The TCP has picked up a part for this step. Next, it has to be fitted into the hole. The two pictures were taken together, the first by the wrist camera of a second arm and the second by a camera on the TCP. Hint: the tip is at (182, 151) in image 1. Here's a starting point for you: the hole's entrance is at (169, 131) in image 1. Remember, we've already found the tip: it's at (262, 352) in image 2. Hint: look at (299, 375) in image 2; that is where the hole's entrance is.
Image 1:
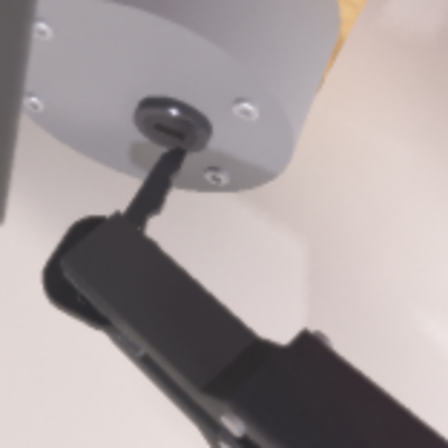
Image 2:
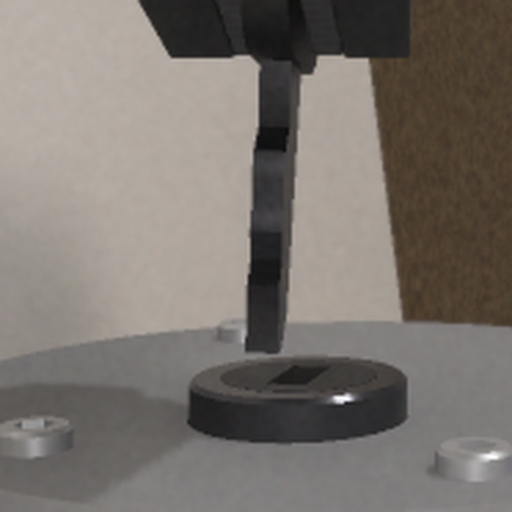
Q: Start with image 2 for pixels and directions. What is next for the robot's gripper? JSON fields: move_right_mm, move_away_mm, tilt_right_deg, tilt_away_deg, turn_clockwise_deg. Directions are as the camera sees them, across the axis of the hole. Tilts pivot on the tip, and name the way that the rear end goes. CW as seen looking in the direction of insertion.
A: {"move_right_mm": 2.8, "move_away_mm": 3.5, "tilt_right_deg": -3, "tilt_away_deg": -8, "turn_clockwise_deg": 10}
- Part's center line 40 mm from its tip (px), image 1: (86, 298)
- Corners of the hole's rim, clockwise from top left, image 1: (155, 121), (186, 134), (183, 140), (153, 128)
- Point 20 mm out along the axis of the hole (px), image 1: (135, 209)
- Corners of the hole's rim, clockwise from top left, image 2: (266, 384), (293, 366), (330, 367), (305, 385)
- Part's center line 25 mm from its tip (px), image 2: (283, 30)
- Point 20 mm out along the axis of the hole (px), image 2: (301, 121)
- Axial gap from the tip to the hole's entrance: 2 mm
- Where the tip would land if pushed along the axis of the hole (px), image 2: (262, 385)
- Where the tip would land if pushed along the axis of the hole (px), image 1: (186, 141)
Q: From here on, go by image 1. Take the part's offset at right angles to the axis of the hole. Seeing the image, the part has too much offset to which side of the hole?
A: The right
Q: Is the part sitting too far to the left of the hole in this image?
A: No
